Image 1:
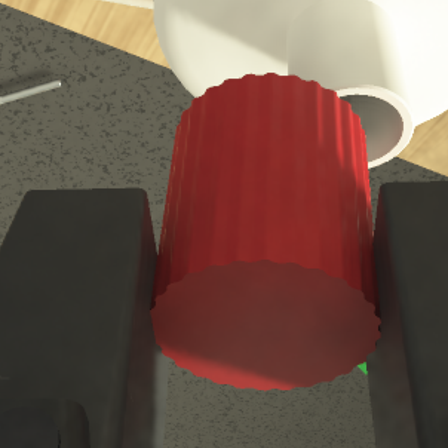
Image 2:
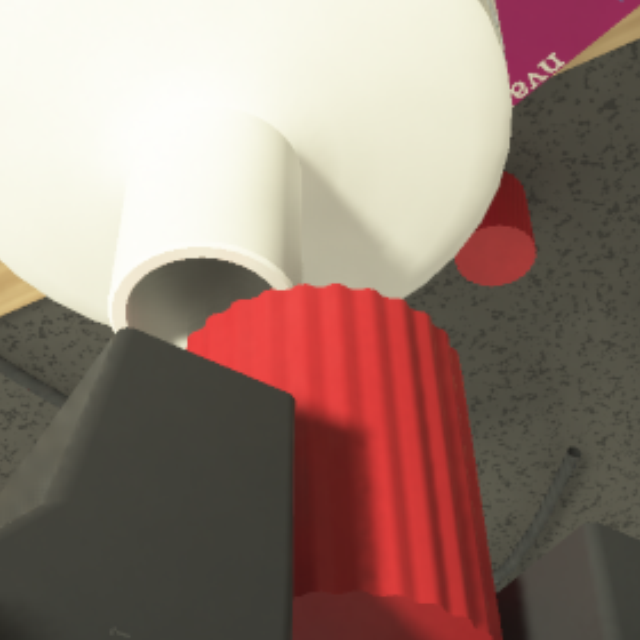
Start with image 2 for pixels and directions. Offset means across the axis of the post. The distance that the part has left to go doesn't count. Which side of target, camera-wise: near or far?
Far.
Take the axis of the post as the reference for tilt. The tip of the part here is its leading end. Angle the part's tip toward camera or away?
away
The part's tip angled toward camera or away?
toward
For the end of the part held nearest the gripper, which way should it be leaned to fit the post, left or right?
left
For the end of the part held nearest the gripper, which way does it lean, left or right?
right
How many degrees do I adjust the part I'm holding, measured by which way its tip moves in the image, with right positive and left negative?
1.8°
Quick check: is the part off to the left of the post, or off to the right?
It's off to the right.
